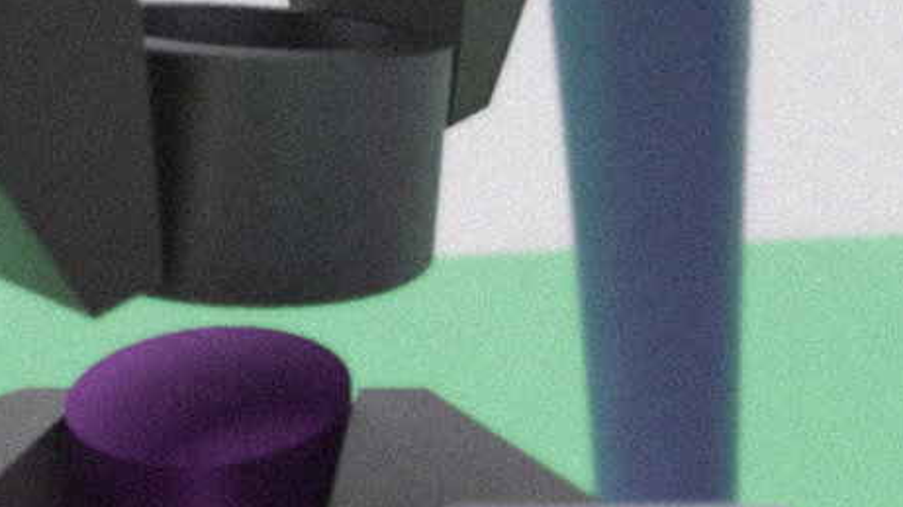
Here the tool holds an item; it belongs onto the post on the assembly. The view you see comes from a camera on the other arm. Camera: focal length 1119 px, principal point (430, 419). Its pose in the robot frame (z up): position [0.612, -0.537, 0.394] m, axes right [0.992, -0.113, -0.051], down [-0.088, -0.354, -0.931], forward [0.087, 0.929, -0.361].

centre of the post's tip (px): (211, 387)
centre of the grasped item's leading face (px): (247, 244)
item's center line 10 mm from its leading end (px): (248, 124)
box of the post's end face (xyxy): [65, 325, 352, 465]
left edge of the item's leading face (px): (50, 240)
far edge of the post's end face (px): (207, 325)
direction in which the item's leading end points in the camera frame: [-0.08, 0.90, 0.43]
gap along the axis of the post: 9 mm
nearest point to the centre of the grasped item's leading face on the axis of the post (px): (199, 288)
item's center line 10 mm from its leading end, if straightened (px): (236, 127)
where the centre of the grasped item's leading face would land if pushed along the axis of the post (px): (255, 338)
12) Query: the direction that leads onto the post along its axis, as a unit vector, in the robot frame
[-0.03, 0.18, -0.98]
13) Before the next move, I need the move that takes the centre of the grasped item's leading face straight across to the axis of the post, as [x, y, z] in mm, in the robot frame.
[-3.5, -8.4, -1.4]
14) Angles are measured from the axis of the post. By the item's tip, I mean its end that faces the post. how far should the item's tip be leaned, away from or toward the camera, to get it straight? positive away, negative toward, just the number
+4°
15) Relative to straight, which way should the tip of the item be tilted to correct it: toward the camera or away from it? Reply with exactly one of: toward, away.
away
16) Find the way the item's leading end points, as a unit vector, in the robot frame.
[-0.12, 0.10, -0.99]
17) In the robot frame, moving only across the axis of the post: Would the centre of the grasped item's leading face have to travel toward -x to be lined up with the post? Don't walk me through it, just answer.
yes
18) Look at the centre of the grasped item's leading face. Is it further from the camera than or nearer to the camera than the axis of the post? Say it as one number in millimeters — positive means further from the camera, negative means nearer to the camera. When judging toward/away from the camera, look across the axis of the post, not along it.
+8
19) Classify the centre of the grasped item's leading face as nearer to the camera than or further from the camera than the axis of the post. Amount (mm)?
further, 8 mm
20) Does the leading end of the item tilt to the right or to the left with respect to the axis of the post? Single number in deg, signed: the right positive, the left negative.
-6
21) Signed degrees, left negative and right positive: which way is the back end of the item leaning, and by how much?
+6°
